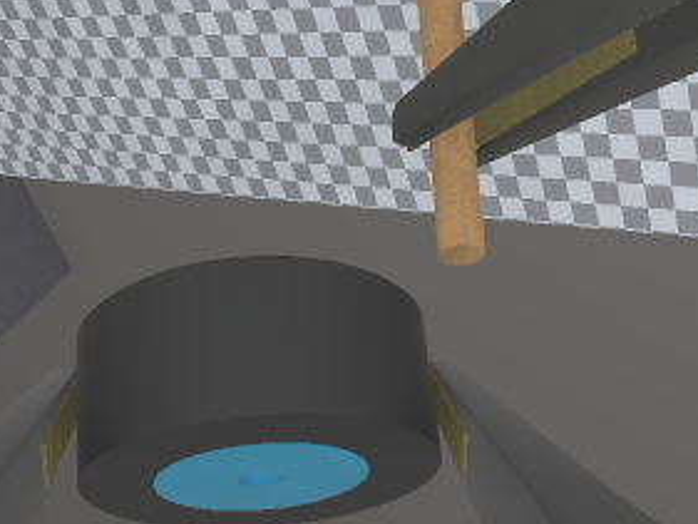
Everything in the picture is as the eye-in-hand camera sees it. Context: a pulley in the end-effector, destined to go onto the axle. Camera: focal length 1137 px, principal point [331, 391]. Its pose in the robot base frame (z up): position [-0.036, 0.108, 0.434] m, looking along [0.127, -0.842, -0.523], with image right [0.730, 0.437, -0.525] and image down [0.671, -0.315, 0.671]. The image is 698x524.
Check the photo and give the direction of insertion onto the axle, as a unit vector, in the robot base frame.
[-0.62, 0.00, -0.78]

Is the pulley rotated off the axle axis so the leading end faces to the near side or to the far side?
Far side

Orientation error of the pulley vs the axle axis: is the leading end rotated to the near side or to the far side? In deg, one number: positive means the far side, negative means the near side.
+2

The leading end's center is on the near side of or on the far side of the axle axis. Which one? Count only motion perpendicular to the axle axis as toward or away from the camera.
Far side

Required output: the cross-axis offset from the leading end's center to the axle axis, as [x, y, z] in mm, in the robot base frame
[14.2, 23.8, -11.3]

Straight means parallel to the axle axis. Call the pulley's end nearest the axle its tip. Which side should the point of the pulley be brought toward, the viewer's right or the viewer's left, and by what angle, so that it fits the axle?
The viewer's right, 3°

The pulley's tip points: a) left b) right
a

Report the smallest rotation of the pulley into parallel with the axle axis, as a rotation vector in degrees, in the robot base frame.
[3, -1, -2]

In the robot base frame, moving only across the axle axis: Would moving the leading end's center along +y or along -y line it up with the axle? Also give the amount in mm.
23.8 mm +y

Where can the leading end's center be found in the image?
[251, 336]

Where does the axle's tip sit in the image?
[462, 255]

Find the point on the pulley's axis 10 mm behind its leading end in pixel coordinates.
[256, 407]

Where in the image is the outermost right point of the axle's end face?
[485, 253]

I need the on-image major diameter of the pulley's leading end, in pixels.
345

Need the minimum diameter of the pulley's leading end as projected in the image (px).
147

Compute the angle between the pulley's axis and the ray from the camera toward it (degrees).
65

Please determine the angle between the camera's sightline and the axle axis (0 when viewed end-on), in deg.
64

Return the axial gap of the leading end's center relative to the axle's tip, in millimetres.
4.2

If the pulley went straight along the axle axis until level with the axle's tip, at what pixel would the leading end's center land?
[251, 307]
